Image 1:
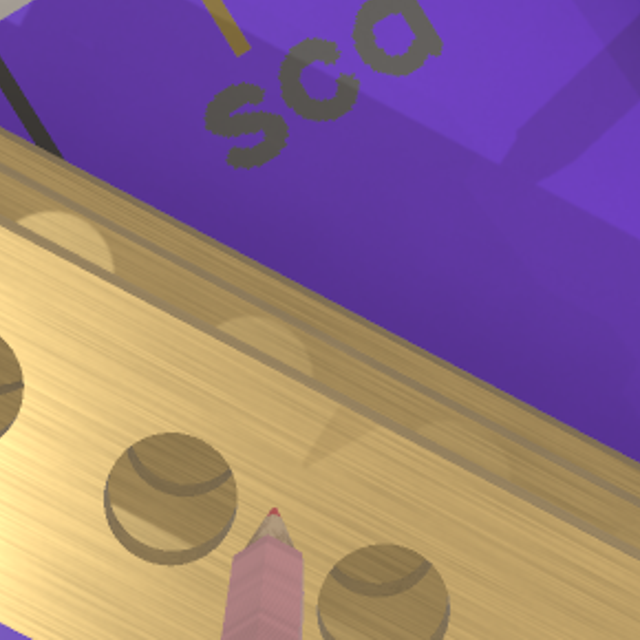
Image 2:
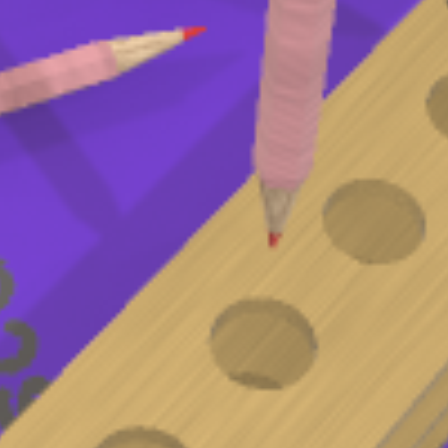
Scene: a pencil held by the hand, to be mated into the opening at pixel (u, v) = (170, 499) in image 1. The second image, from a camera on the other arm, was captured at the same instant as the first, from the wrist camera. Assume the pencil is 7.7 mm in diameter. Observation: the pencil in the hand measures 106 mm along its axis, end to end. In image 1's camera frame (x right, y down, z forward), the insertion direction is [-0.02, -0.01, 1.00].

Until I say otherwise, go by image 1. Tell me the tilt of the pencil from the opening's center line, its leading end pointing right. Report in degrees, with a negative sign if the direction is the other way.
0
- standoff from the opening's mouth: 0.7 cm
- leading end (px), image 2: (272, 246)
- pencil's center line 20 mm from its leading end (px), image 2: (283, 160)
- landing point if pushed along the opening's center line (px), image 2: (268, 271)
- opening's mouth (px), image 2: (263, 343)
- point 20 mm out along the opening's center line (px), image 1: (153, 572)
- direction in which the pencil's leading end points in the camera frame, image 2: [0.03, 0.60, 0.80]
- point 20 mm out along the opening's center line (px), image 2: (278, 263)
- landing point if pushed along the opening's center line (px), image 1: (276, 489)
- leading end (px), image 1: (274, 511)
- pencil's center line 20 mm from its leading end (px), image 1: (268, 580)

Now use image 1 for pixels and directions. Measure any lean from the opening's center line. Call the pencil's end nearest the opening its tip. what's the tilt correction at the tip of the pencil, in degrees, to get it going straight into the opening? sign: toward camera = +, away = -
+2°
